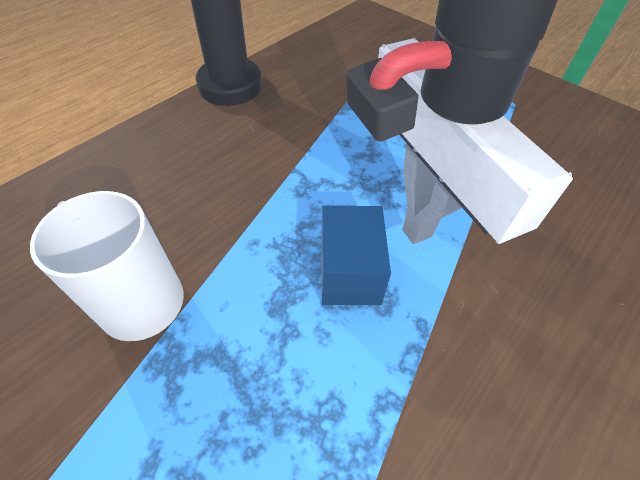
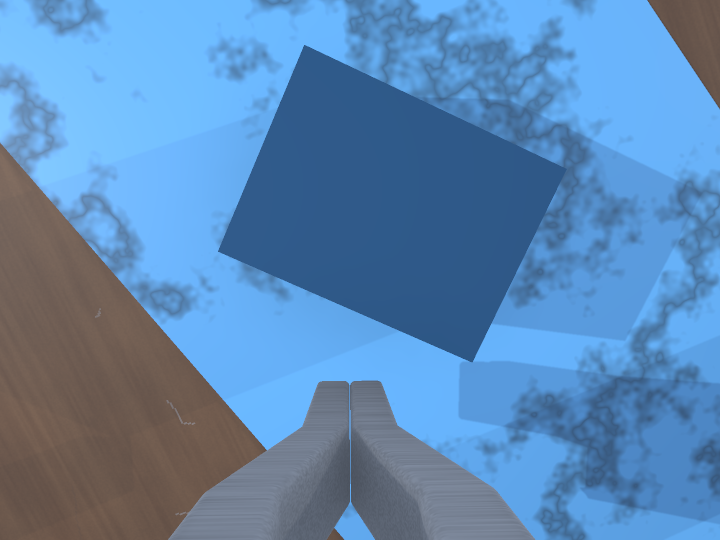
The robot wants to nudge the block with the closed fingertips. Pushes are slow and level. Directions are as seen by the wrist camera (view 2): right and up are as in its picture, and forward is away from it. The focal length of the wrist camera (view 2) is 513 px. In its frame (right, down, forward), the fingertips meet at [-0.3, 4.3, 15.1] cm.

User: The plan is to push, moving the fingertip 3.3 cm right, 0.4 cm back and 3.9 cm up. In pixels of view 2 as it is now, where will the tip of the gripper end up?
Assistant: [464, 282]

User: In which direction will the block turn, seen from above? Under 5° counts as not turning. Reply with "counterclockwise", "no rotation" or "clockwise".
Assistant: counterclockwise
